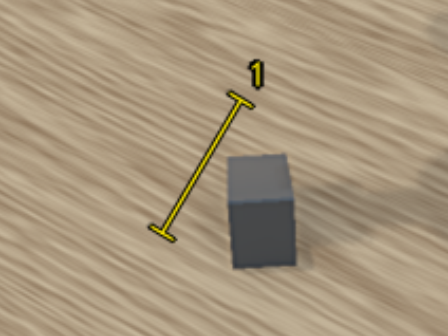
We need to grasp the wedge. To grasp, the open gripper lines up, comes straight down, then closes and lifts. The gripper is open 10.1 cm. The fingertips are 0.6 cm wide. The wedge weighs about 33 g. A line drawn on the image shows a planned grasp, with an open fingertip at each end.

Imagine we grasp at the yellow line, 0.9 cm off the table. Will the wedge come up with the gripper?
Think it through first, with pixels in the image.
Open fingertips: (162, 233) and (240, 99)
Way in: clear.
Between the pads: nothing. They close 0.7 cm to the side of it.
Answer: No.
